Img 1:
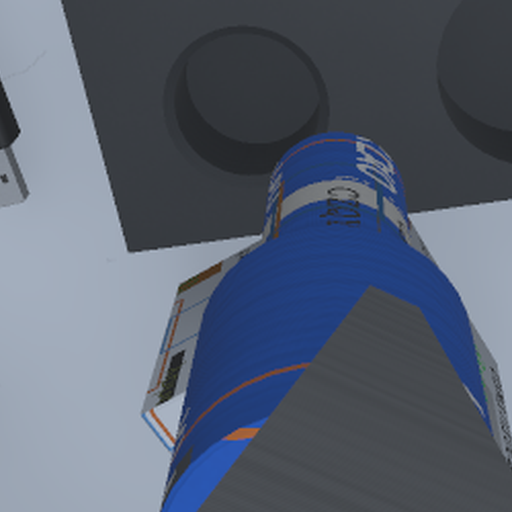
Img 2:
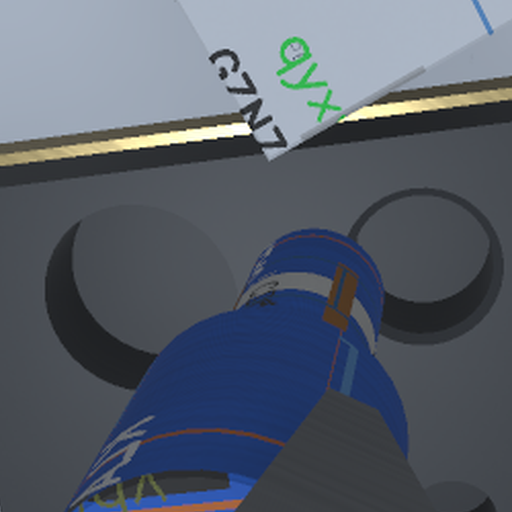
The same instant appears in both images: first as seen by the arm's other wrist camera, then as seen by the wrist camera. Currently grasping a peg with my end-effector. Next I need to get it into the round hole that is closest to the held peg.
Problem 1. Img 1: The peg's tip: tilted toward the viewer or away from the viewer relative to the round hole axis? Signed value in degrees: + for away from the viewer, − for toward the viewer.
1
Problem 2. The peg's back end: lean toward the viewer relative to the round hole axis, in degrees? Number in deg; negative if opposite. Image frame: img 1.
1
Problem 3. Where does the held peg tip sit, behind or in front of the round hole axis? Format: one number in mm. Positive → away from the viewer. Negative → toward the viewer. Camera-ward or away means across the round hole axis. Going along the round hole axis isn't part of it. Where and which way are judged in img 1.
1.8
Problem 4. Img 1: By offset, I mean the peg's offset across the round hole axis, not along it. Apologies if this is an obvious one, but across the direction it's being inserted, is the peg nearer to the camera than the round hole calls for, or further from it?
further
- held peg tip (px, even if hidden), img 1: (336, 193)
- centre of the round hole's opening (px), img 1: (246, 109)
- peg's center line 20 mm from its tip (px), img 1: (336, 241)
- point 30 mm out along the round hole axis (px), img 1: (231, 167)
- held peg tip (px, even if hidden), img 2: (317, 291)
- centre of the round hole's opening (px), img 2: (421, 268)
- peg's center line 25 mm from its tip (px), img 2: (299, 347)
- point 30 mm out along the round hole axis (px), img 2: (419, 325)
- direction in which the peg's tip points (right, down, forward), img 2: [0.07, -0.45, 0.89]
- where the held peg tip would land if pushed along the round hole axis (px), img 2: (331, 240)
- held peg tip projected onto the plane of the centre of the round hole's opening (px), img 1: (339, 135)
